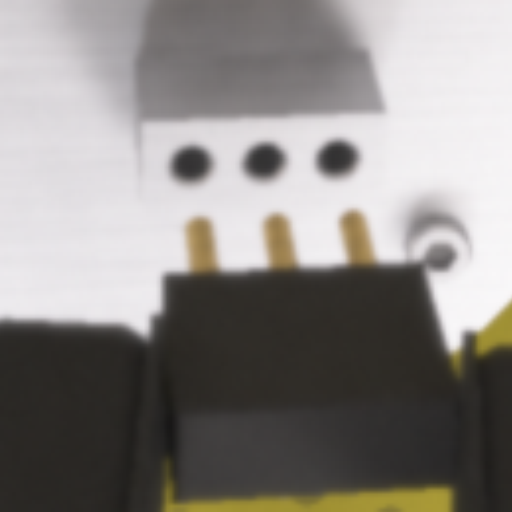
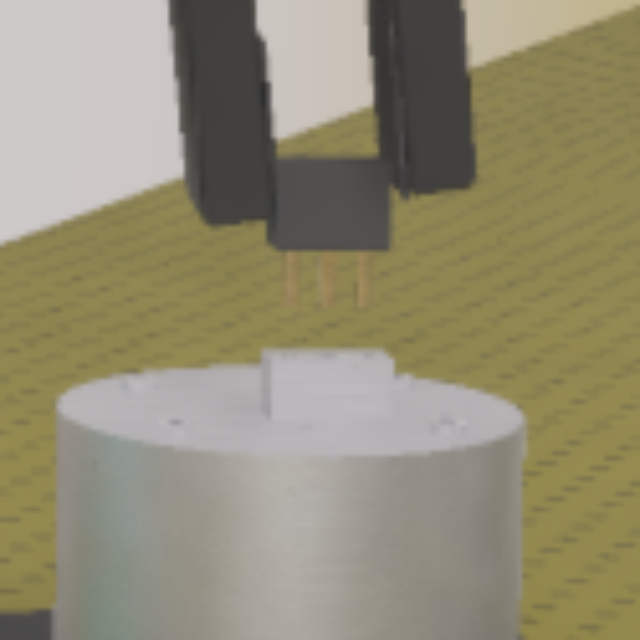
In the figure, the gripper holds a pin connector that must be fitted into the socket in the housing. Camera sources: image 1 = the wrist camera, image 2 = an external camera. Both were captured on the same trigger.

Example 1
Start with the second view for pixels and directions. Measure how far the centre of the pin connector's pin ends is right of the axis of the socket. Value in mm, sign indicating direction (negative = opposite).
0.0
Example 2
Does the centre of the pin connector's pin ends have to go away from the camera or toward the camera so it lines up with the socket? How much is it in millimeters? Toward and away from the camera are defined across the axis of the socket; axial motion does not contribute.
0.0 mm
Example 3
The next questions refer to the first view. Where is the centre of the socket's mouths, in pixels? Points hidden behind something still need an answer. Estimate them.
[265, 163]
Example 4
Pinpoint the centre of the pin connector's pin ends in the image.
[276, 226]
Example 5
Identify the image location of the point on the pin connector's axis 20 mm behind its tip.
[317, 446]
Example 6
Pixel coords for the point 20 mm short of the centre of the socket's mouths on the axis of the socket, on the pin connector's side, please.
[301, 361]
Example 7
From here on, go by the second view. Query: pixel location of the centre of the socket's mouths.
[327, 355]
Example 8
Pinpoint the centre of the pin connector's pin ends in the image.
[327, 305]
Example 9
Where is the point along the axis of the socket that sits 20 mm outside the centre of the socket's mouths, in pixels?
[329, 212]
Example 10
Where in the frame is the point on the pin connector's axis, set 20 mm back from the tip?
[329, 162]
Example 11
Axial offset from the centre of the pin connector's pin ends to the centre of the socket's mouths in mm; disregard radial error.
7.0 mm
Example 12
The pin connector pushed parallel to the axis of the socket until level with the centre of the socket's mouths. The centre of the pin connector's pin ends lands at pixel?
[326, 355]
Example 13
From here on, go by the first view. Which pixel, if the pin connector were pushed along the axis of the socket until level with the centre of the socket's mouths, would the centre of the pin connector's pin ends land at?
[264, 162]
